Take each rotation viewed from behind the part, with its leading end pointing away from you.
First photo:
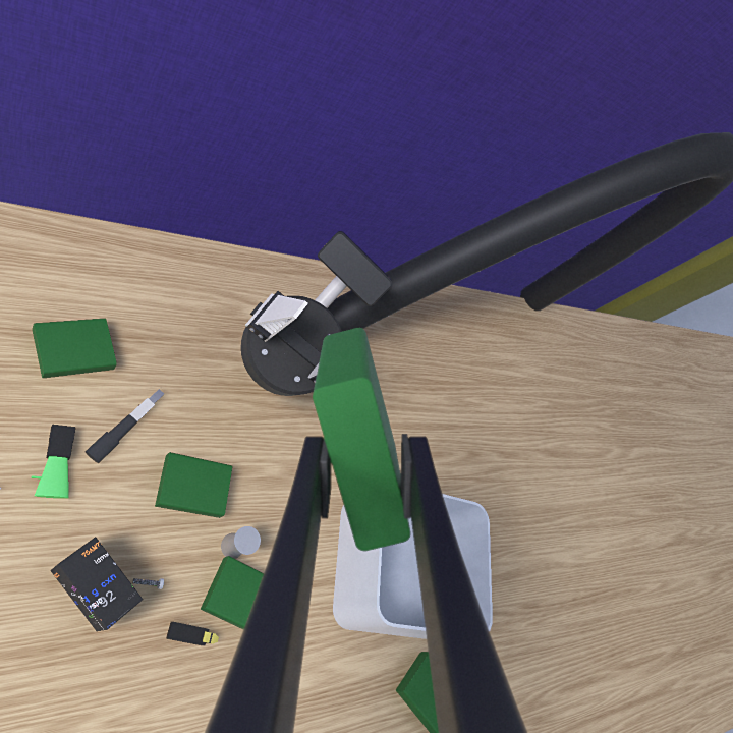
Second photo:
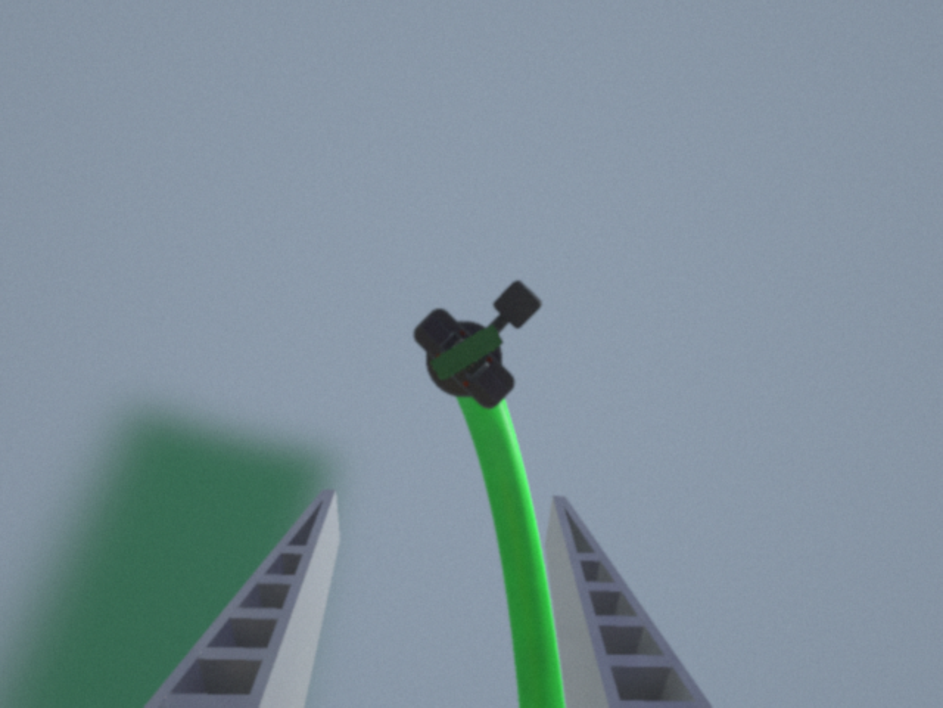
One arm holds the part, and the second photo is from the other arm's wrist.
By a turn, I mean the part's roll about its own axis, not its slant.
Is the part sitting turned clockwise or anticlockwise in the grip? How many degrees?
anticlockwise, 14°
